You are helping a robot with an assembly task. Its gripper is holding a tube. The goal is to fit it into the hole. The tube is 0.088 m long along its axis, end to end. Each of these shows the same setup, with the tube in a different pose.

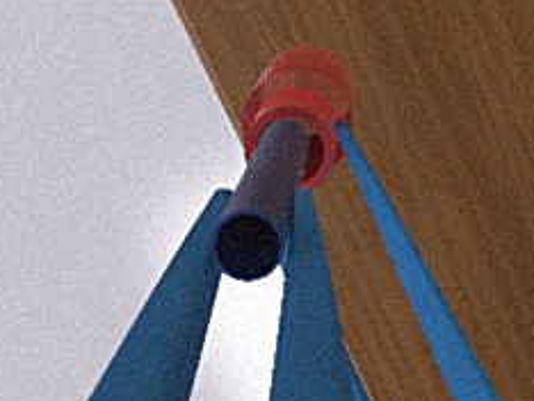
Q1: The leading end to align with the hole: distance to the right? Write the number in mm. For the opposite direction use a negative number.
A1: -0.1

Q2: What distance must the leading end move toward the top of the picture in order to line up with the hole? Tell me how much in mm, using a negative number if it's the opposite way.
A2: -5.1

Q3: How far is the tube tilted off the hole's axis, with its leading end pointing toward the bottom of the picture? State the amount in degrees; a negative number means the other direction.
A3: 2

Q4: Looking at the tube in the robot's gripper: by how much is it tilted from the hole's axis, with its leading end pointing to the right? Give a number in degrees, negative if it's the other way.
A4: 0
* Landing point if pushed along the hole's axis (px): (290, 127)

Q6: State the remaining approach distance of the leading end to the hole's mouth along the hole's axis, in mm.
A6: Can't tell exactly when looking along the axis: about 12 to 38 mm. A side view would help.

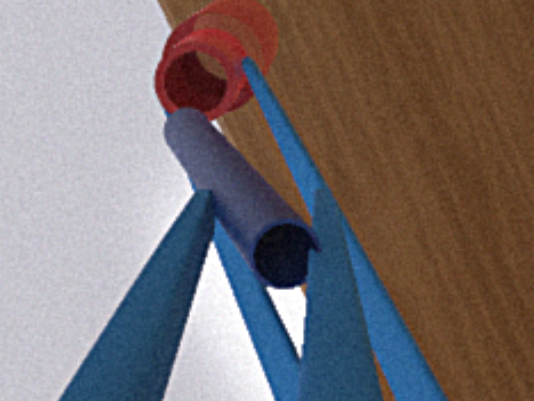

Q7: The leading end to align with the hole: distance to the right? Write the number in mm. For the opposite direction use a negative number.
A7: -4.0

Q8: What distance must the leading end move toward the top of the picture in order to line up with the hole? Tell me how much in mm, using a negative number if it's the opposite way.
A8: 3.0

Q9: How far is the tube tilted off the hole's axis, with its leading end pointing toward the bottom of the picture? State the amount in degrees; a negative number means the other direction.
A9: 0

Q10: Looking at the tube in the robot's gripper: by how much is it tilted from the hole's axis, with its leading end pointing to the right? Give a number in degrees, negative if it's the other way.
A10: -15
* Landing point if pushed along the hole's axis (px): (213, 95)

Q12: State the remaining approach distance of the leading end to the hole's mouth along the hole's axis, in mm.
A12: Can't tell exactly when looking along the axis: about 39 to 68 mm. A side view would help.

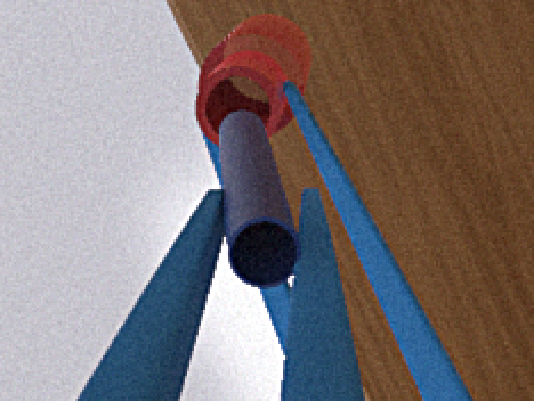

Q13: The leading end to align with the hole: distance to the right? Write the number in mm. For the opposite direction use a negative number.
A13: -4.1

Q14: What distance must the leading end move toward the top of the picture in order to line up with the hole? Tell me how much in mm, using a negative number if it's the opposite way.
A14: -0.6

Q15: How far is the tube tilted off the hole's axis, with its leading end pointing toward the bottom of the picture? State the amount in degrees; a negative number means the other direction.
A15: 1

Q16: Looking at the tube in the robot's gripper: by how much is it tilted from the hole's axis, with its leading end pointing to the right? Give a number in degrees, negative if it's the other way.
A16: -7
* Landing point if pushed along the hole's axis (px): (256, 106)

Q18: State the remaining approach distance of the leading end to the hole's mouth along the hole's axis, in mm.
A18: Can't tell exactly when looking along the axis: about 29 to 57 mm. A side view would help.

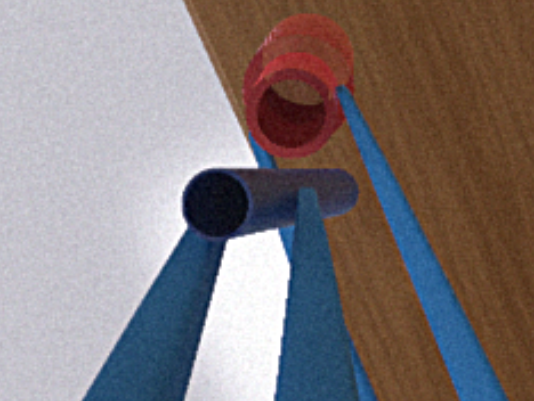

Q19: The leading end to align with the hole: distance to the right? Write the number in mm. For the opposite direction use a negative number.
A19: -9.6

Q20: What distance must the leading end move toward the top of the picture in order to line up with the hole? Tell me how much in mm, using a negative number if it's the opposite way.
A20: 12.1

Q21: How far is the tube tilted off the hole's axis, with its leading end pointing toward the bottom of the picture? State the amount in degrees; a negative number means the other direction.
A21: 12

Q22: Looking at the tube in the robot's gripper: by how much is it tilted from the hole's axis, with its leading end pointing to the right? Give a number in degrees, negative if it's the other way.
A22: 9
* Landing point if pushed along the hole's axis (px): (337, 170)

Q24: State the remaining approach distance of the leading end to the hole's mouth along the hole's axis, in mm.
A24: Can't tell exactly when looking along the axis: about 14 to 41 mm. A side view would help.

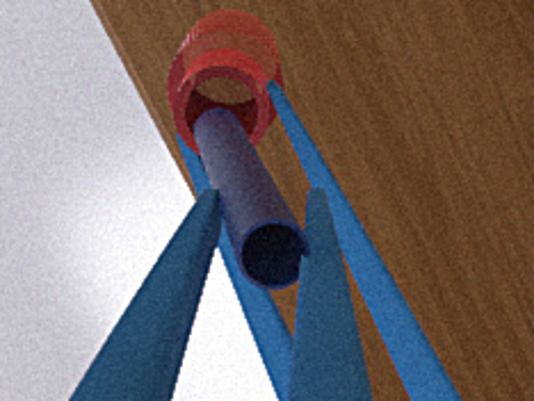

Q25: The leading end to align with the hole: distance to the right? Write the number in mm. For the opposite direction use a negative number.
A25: 0.6

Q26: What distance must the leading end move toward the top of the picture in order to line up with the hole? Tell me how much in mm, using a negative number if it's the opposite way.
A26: 2.4

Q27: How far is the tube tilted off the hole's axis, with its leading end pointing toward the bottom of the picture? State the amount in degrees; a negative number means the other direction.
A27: 0

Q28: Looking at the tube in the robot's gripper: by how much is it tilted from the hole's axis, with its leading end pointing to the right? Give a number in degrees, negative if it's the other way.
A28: -6
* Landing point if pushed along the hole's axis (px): (218, 124)

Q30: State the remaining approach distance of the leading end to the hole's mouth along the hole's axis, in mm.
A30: Can't tell exactly when looking along the axis: about 2 to 27 mm. A side view would help.

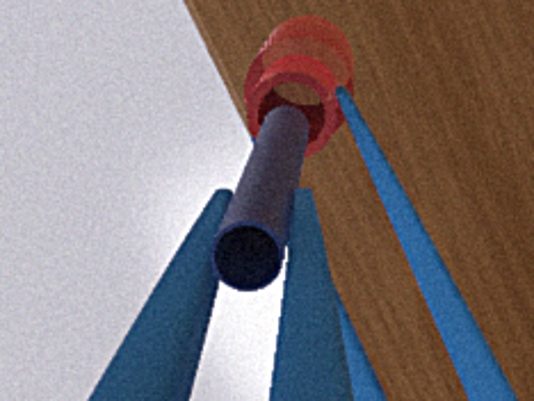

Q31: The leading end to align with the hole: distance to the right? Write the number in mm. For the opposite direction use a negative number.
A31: -0.1

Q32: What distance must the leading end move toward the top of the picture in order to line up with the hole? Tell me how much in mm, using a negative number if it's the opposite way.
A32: -1.4

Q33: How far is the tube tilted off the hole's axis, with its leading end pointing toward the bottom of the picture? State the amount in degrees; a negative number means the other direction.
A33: 0

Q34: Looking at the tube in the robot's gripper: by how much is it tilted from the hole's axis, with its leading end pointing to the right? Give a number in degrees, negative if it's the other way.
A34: 0
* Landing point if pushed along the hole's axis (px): (291, 109)

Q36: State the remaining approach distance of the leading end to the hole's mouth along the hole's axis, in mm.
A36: Can't tell exactly when looking along the axis: about 18 to 45 mm. A side view would help.
